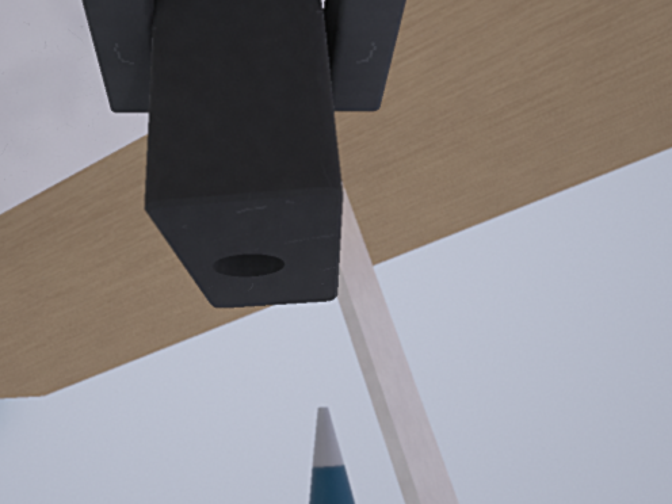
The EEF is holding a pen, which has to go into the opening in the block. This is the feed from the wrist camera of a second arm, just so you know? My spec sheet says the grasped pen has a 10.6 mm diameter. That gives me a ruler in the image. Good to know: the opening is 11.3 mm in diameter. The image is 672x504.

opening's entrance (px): (248, 266)
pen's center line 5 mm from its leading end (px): (327, 461)
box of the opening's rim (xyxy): [212, 253, 284, 276]
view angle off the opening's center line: 72°
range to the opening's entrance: 9.5 cm
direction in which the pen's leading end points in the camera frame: [-0.06, -0.92, 0.40]
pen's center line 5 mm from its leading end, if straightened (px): (327, 461)
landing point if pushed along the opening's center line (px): (306, 199)

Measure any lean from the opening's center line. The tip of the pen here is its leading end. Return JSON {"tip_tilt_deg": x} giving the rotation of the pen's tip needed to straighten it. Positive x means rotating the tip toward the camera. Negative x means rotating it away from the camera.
{"tip_tilt_deg": -3}

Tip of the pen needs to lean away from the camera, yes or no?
Yes

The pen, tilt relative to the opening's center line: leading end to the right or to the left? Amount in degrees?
left, 1°

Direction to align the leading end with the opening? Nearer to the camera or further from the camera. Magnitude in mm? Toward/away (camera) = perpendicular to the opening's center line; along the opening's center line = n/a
further, 24.2 mm

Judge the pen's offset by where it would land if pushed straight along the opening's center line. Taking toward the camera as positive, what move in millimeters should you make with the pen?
-24.2 mm

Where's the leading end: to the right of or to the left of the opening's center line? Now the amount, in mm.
right, 8.2 mm
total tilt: 3°
